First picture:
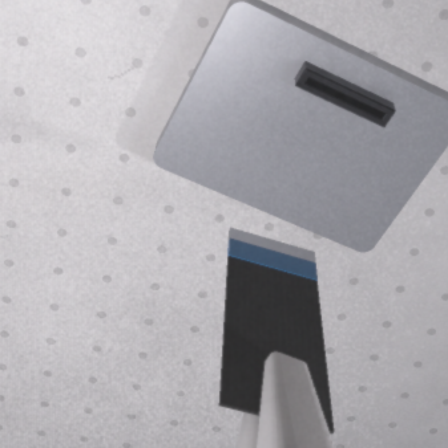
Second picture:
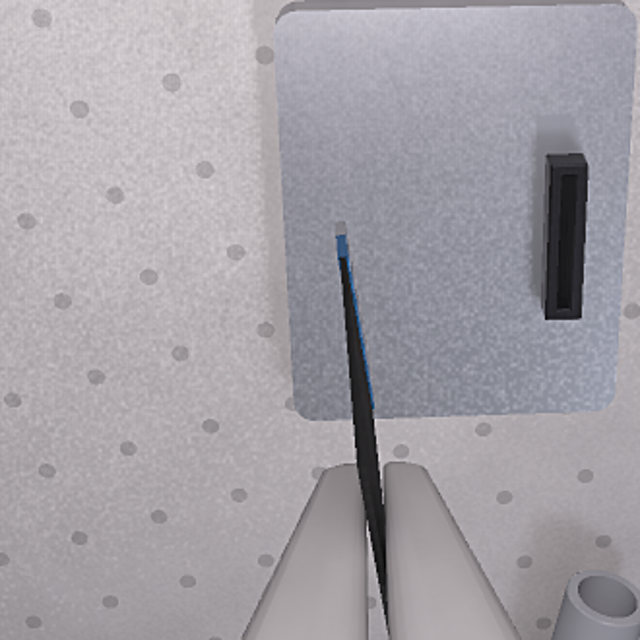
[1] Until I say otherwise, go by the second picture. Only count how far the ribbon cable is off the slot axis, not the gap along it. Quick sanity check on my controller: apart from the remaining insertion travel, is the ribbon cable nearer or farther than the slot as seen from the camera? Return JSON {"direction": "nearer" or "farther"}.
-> {"direction": "nearer"}
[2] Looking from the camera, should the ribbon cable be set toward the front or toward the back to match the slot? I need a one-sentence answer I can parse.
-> It should be set toward the back.
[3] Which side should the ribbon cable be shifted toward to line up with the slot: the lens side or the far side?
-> the far side
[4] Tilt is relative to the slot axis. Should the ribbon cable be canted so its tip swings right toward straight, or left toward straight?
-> Right
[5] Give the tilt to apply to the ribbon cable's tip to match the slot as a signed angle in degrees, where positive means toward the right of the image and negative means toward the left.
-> +3°
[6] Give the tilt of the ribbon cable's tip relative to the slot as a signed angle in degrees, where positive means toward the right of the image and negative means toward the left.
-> -3°
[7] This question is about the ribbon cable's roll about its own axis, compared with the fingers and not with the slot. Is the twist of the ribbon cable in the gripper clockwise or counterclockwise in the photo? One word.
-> counterclockwise
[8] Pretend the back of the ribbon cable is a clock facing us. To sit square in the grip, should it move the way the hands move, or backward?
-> It should move the way the hands move, 7°.
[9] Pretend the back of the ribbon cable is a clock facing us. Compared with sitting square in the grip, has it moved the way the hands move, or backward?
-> It has moved backward, 7°.
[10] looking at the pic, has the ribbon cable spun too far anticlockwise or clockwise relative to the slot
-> anticlockwise
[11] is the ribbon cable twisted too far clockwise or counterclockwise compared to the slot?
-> counterclockwise
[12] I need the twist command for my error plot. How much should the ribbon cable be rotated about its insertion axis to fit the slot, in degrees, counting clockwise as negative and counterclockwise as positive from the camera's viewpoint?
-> -7°
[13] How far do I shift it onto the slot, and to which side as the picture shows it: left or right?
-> 28.5 mm to the right
